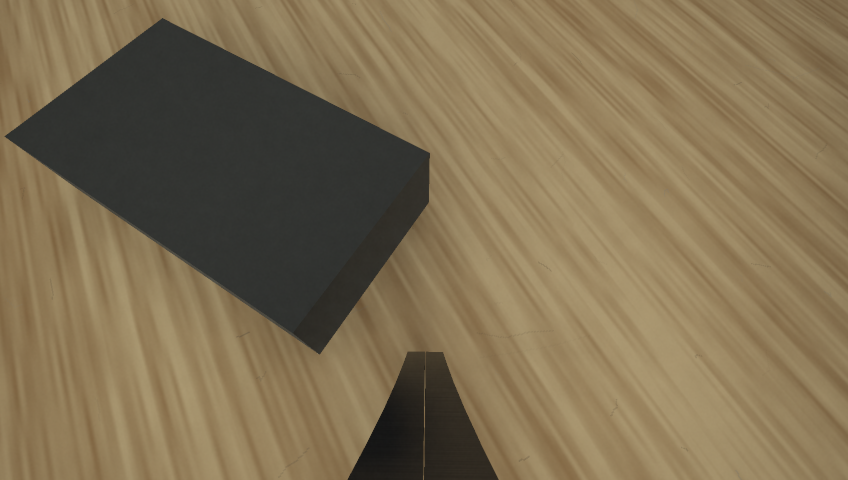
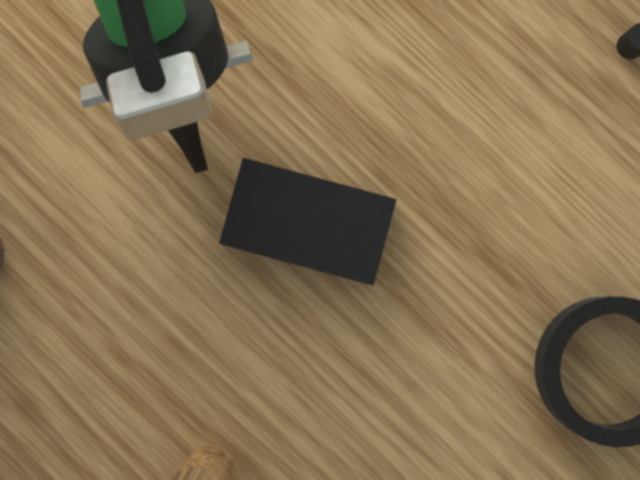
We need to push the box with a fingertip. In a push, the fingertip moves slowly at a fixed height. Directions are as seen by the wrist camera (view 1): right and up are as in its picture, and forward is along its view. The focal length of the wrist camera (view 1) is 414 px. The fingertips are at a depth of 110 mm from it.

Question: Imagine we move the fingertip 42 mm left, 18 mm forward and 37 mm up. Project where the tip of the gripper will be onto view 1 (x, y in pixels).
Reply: [287, 232]

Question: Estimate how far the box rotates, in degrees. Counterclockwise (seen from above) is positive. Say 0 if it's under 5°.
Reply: 0
